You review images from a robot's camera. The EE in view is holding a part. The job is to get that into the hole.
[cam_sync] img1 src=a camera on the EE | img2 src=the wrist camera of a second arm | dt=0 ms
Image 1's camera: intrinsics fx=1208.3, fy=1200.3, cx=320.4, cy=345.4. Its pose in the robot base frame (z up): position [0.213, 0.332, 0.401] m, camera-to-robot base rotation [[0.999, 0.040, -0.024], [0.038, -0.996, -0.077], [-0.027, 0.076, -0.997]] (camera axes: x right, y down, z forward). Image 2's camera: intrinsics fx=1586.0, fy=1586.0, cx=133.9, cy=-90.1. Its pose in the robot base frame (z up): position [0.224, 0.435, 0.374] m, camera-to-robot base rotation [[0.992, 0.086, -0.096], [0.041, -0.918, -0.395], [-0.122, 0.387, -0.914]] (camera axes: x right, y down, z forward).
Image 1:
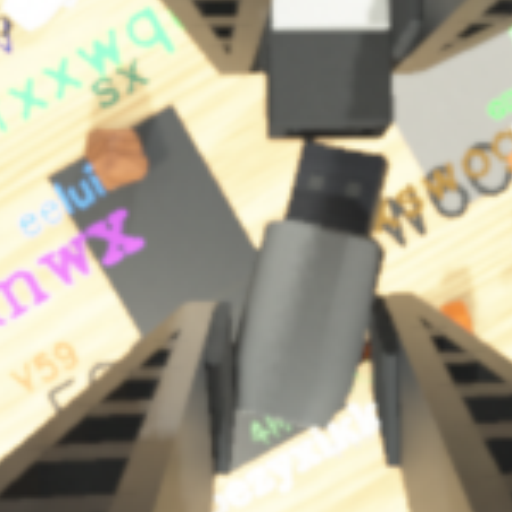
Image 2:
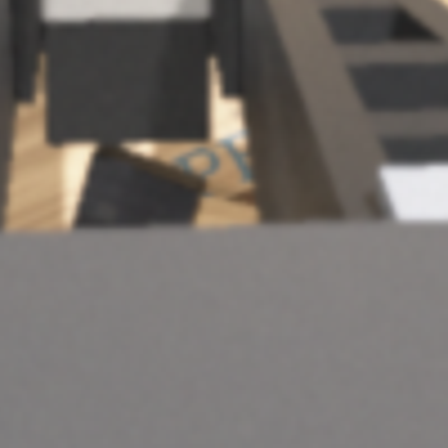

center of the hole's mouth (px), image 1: (329, 133)
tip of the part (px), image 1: (347, 151)
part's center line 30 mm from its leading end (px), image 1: (295, 361)
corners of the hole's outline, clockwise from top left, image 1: (286, 129), (376, 127), (370, 136), (283, 137)
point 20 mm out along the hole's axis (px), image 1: (335, 275)
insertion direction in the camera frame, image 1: [-0.04, -1.00, 0.07]
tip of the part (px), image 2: (150, 164)
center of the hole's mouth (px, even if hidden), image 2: (129, 128)
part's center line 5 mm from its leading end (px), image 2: (138, 207)
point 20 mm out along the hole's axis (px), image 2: (133, 302)
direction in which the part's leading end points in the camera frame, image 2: [0.25, -0.94, -0.24]
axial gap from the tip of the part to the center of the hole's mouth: 3 mm
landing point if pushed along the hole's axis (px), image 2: (149, 136)
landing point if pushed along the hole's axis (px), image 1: (346, 128)
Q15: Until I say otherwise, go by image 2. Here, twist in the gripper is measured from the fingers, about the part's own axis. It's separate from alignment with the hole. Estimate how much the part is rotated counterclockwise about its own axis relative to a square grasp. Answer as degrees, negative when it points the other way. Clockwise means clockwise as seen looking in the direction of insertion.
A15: 12
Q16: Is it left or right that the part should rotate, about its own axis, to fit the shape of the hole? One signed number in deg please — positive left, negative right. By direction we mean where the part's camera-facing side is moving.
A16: -18
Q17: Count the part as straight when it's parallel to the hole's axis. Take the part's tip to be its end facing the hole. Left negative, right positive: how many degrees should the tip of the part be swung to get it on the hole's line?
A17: -16°
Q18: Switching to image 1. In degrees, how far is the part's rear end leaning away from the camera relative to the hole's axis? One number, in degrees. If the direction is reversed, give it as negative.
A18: -2
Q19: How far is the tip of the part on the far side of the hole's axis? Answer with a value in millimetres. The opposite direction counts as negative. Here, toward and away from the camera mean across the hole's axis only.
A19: -2
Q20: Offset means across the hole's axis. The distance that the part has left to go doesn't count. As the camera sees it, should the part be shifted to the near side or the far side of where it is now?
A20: the far side
